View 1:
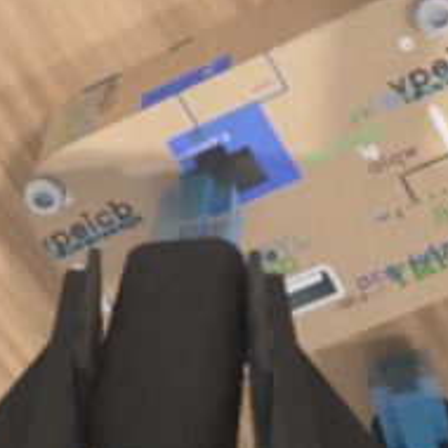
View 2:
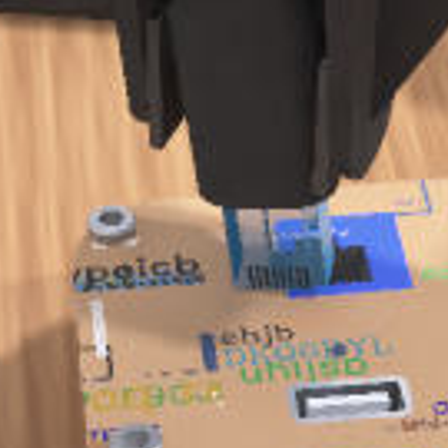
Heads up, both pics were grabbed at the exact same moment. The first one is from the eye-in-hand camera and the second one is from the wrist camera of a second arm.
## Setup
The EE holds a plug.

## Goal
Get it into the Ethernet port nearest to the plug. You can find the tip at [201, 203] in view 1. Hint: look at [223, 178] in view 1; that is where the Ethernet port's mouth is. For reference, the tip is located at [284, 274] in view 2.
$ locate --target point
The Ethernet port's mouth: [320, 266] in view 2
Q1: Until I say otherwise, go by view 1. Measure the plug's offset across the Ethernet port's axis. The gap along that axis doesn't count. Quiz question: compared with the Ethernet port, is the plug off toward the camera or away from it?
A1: Away from it
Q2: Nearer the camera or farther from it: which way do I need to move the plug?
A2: Nearer the camera.
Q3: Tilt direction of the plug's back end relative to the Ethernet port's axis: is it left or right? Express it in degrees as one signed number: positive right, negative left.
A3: -7
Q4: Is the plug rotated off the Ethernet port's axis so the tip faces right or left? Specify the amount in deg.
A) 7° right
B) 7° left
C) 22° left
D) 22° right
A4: A
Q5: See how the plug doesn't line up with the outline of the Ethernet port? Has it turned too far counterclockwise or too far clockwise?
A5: clockwise
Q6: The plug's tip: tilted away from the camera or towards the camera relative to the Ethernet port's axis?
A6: towards
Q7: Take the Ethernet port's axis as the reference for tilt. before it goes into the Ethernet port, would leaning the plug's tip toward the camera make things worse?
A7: yes
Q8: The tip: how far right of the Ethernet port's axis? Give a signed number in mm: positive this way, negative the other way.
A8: -3.4
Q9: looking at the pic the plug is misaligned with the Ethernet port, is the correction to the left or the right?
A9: to the right
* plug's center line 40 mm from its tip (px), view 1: [159, 432]
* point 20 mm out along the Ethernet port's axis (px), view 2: [324, 137]
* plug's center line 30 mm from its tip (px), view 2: [257, 73]
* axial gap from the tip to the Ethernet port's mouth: 0.8 mm
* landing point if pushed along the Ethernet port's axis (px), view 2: [284, 279]
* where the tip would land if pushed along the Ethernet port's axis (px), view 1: [201, 199]
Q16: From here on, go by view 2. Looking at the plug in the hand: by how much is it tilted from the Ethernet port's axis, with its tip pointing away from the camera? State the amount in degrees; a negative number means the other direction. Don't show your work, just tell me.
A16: -1
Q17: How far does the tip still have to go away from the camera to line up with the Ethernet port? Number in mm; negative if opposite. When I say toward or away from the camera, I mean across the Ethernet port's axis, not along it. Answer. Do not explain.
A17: +2.6
